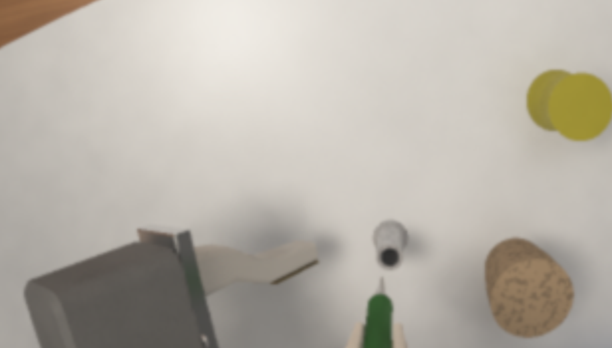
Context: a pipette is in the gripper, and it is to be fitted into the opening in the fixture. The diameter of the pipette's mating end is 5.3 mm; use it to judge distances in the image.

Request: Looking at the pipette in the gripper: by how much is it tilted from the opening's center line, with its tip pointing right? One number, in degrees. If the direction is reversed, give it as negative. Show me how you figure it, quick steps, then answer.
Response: Tip at (381, 278)
30 mm back along its center line: (379, 314)
If it were straight, that would be at (379, 315)
The difference has a component of 0.0 px left
At about 3.52 px/mm, that's 0.0 / 3.52 = 0.0 mm
Its rear end leans asin(0.0 / 30) = 0° that way
Answer: 0

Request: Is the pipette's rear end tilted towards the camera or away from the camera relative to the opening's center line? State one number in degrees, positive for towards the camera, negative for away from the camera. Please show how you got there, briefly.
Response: Tip at (381, 278)
30 mm back along its center line: (379, 314)
If it were straight, that would be at (379, 315)
The difference has a component of 0.3 px towards the camera
At about 3.17 px/mm, that's 0.3 / 3.17 = 0.1 mm
Its rear end leans asin(0.1 / 30) = 0° that way
Answer: 0

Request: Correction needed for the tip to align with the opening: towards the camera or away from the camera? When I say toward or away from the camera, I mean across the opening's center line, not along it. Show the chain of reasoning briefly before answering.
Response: Tip at (381, 278), opening at (389, 257)
Gap along the axis ≈ 15.1 mm
Pushed straight in, it lands at (382, 263)
Its miss has a component of 6.4 px away from the camera
Scale that way ≈ 2.65 px/mm
Offset = 6.4 / 2.65 = 2.4 mm
Answer: towards

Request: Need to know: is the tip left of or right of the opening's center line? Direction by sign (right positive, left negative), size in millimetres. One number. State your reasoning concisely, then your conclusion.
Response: Tip at (381, 278), opening at (389, 257)
Gap along the axis ≈ 15.1 mm
Pushed straight in, it lands at (382, 263)
Its miss has a component of 7.0 px left
Scale that way ≈ 2.82 px/mm
Offset = 7.0 / 2.82 = 2.5 mm
Answer: -2.5
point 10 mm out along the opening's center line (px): (389, 266)
